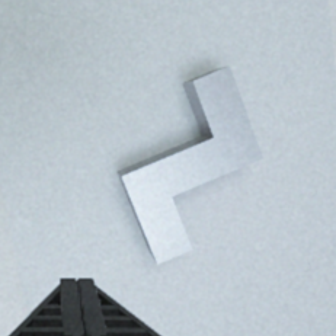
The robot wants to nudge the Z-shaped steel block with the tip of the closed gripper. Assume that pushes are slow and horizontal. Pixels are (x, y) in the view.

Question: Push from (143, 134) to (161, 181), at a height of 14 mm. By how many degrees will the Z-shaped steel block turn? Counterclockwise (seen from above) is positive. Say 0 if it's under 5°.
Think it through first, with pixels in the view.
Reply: In the view, it goes mostly down.
The center of mass is at (187, 165).
The push's line passes left of the center of mass.
Pushing down, left of the center of mass, turns it counterclockwise.
Answer: 21
